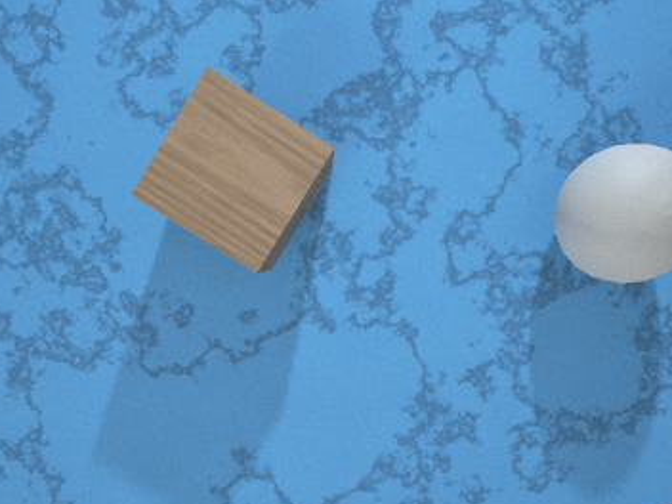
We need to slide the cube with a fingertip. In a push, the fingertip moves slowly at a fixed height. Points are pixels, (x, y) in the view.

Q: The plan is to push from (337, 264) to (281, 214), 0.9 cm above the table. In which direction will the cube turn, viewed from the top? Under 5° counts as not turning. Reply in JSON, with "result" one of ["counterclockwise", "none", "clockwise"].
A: {"result": "none"}
